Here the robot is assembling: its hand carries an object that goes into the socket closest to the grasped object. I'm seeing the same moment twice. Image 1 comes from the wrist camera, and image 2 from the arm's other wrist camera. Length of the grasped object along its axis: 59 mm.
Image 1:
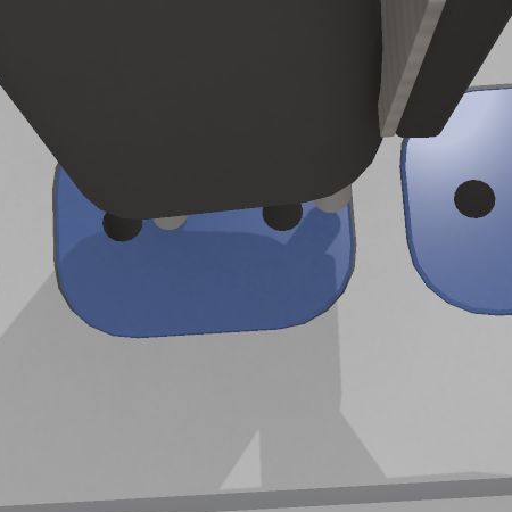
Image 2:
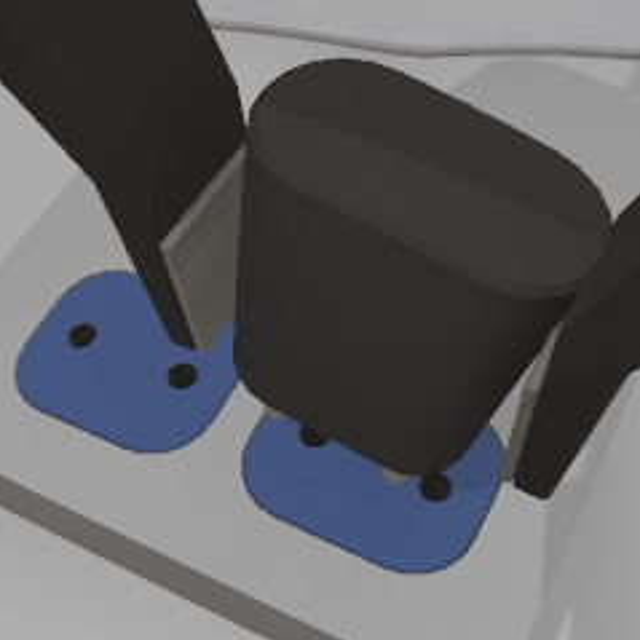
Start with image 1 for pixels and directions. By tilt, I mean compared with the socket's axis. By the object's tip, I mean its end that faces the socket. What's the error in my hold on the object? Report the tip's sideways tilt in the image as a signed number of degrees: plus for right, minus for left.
8°
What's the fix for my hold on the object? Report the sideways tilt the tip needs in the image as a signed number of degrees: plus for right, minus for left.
-8°
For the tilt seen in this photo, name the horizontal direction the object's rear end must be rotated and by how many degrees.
Right, 8°
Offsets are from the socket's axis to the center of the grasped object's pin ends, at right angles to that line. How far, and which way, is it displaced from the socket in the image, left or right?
5.7 mm right
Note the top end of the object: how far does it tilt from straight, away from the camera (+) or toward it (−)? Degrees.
2°
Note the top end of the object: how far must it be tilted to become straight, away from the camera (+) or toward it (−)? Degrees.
-2°
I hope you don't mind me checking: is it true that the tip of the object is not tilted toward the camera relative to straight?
No
